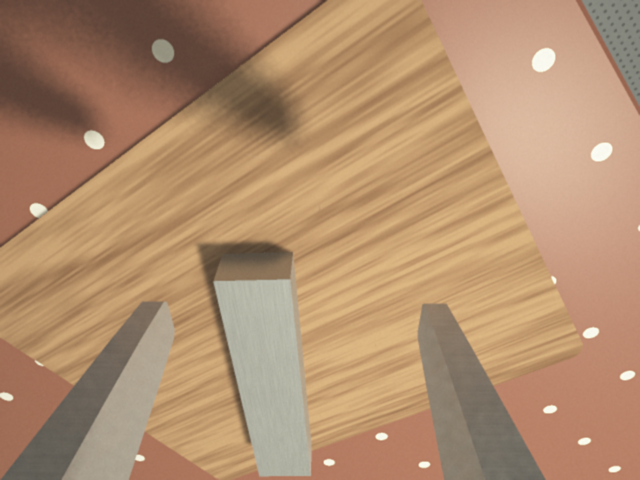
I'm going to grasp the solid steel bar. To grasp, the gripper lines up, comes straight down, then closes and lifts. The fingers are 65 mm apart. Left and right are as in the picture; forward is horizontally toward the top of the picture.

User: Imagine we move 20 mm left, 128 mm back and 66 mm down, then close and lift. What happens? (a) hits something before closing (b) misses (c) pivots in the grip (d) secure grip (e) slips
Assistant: d
